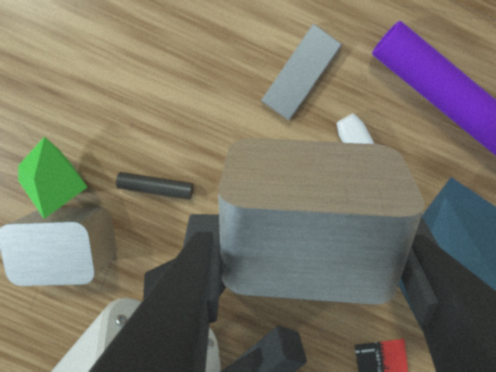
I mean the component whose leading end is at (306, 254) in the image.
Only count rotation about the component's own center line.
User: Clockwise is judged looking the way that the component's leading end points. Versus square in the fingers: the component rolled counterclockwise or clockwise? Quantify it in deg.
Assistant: 4° clockwise
